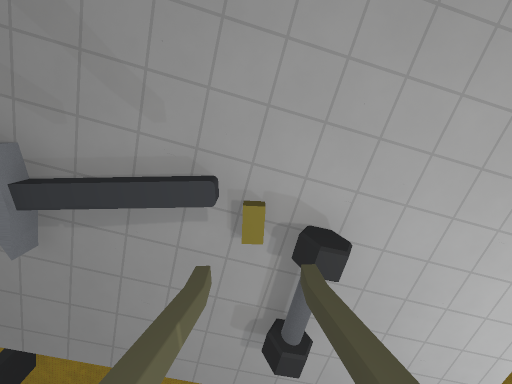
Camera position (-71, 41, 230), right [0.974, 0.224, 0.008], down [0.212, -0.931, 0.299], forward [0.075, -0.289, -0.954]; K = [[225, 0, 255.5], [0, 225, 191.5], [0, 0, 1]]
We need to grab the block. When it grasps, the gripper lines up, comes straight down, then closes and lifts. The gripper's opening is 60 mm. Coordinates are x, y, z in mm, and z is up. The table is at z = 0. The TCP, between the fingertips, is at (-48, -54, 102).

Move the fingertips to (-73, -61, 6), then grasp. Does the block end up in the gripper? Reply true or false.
false
